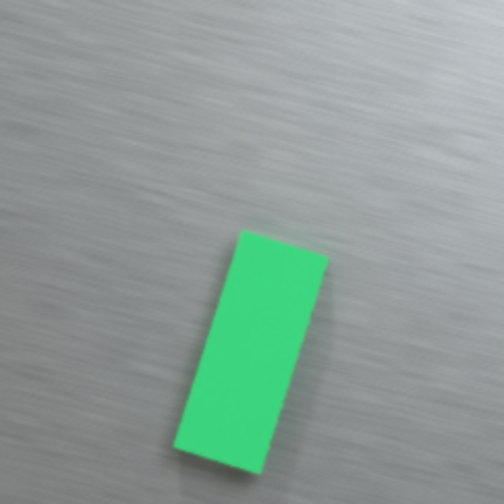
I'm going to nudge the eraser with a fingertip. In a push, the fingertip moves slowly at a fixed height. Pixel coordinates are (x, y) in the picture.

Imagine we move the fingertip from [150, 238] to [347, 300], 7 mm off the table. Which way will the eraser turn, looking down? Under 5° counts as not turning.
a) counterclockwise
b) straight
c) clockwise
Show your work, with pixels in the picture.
In the picture, it goes mostly right.
The center of mass is at [252, 351].
The push's line passes above the center of mass.
Pushing right, above the center of mass, turns it clockwise.
Answer: c
